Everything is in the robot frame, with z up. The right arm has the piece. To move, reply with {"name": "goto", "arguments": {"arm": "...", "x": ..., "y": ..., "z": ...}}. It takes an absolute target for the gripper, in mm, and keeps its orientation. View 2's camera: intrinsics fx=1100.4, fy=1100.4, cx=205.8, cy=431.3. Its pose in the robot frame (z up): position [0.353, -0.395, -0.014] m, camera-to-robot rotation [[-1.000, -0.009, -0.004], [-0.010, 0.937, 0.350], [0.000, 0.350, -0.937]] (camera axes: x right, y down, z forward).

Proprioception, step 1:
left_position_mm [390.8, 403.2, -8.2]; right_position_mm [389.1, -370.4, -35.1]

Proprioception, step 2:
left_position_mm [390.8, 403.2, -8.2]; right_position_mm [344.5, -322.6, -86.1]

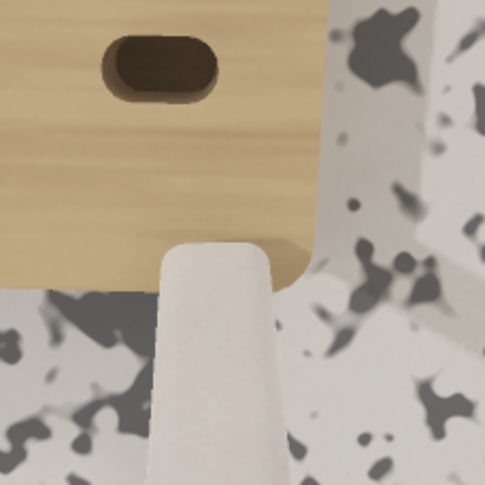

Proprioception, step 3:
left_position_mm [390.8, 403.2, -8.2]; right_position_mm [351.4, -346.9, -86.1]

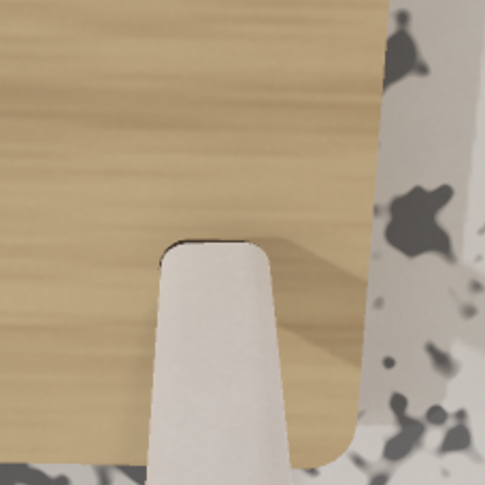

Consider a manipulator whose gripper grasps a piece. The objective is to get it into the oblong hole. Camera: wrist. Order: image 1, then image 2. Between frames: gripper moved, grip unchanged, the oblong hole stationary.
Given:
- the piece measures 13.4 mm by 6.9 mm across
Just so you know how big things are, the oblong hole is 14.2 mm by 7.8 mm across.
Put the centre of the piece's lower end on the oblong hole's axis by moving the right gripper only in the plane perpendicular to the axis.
{"name": "goto", "arguments": {"arm": "right", "x": 351.5, "y": -345.5, "z": -86.1}}
